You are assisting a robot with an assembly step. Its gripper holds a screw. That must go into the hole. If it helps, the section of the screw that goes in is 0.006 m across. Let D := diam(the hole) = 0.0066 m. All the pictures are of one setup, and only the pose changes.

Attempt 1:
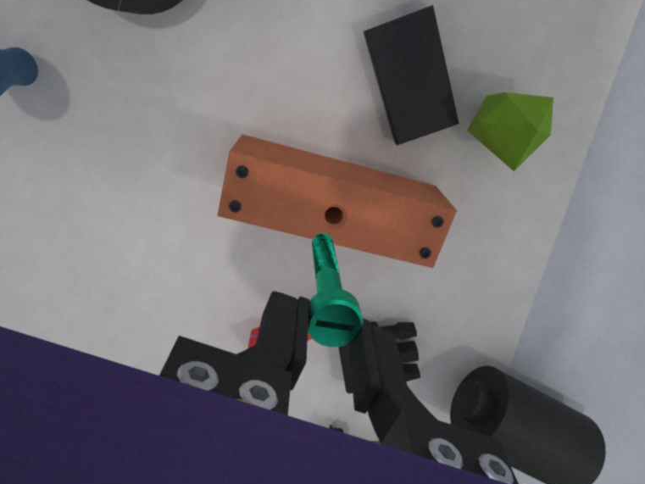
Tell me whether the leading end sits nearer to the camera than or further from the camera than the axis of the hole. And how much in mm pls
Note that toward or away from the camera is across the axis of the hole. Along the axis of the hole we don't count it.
nearer, 5.9 mm
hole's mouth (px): (333, 216)
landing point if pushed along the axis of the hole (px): (320, 202)

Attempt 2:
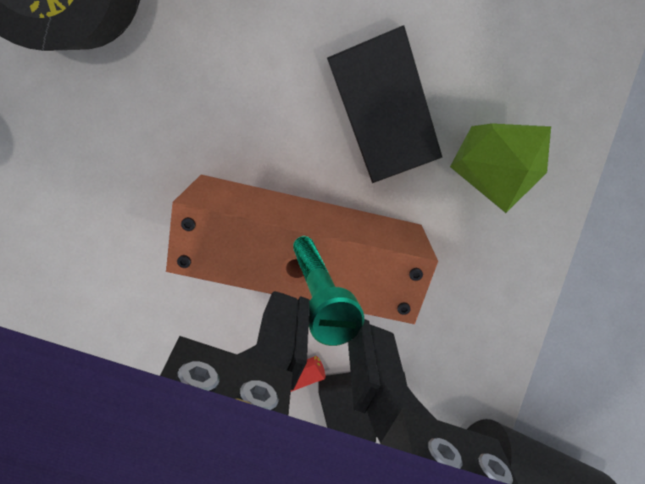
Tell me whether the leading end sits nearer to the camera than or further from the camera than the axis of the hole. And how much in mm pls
nearer, 13.5 mm
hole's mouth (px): (296, 270)
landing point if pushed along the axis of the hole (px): (305, 231)

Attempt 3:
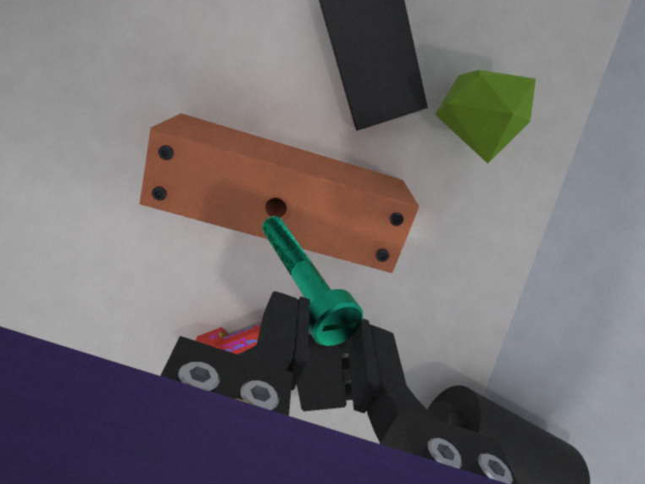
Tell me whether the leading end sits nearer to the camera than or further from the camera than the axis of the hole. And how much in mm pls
nearer, 2.1 mm
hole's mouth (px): (275, 209)
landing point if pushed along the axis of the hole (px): (278, 203)
